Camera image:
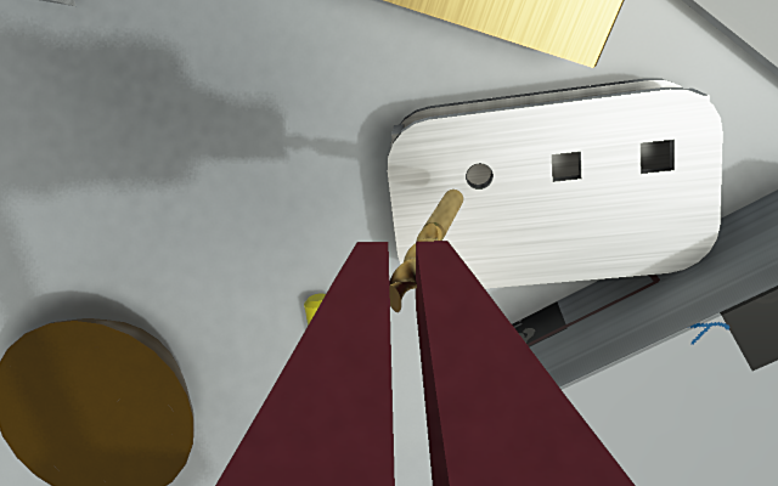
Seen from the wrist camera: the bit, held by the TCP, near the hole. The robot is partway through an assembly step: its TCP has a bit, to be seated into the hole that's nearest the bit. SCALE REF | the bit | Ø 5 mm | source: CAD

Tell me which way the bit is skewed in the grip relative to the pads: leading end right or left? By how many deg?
Right, 13°
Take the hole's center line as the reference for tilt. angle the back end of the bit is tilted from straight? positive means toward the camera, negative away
+4°
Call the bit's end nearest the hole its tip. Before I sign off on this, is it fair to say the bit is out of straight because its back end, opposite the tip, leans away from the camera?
No
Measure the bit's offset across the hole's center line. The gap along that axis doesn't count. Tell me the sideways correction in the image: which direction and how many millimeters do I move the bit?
Right, 7.3 mm
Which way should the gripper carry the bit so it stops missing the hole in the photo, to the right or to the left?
It should carry it to the right.
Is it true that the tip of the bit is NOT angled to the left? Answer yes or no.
yes
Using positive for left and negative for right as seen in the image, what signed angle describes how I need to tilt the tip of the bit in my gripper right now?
9°
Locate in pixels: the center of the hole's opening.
[479, 176]
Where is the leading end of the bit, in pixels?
[453, 198]
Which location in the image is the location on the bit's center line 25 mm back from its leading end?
[437, 225]
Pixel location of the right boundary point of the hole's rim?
[492, 174]
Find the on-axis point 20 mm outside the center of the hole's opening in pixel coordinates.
[484, 197]
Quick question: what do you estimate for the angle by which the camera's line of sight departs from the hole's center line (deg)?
15°
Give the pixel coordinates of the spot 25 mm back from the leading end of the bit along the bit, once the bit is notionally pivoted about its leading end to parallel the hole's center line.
[457, 230]
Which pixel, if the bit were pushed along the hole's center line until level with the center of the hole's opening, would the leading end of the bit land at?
[451, 181]
